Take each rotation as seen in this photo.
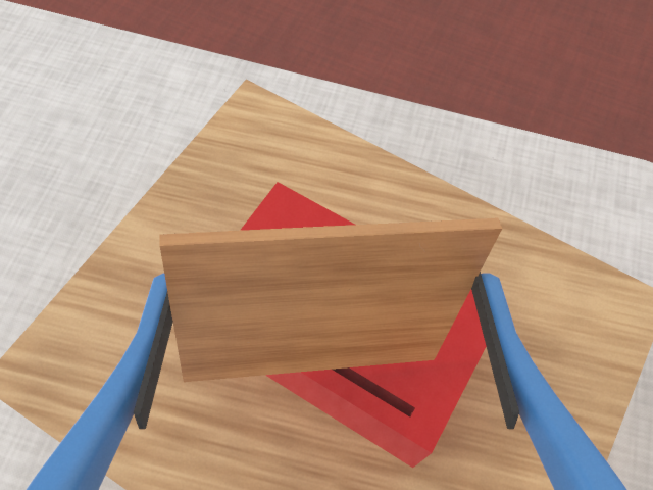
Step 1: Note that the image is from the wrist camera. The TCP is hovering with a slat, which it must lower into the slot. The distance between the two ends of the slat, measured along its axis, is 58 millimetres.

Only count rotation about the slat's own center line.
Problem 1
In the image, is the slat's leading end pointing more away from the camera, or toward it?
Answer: Away

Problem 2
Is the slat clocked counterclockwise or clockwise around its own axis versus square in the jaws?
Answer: Counterclockwise

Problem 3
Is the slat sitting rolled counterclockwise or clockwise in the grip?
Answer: Counterclockwise
